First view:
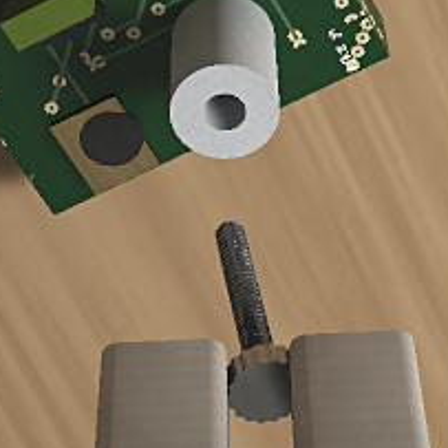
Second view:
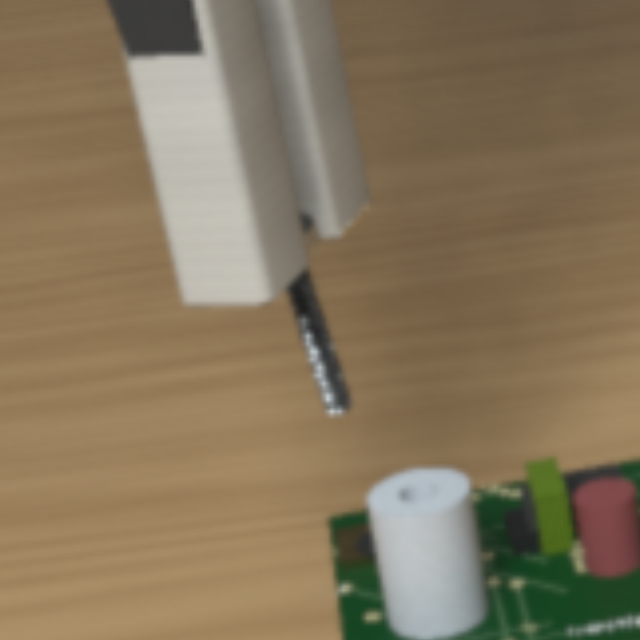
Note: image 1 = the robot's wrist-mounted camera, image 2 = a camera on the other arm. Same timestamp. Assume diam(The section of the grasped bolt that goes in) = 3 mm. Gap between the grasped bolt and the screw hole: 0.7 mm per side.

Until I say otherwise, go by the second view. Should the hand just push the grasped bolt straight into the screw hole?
No. Swing the grasped bolt's tail end 7.0° right and 5.1° farther from the camera, pivoting on its tip. Move the grasped bolt 6.7 mm right and 3.3 mm closer to the camera. Then slide it straight in.
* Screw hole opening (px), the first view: [224, 112]
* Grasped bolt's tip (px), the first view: [229, 232]
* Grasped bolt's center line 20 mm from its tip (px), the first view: [264, 376]
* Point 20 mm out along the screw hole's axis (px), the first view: [227, 229]
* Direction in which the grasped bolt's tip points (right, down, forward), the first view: [-0.16, -0.49, 0.86]
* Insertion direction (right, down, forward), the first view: [-0.03, -0.44, 0.90]
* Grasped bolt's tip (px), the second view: [339, 407]
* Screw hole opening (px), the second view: [418, 492]
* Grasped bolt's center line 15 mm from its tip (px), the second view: [299, 287]
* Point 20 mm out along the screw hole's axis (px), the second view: [390, 322]
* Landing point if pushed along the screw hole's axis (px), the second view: [354, 490]
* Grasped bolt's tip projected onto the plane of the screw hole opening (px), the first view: [228, 174]
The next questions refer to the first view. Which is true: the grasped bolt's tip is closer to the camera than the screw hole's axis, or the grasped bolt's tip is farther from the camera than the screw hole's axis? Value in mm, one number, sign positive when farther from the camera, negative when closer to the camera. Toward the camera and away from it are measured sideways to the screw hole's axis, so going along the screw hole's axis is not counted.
7.4
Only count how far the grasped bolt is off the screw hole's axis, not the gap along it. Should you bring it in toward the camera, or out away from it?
In toward the camera
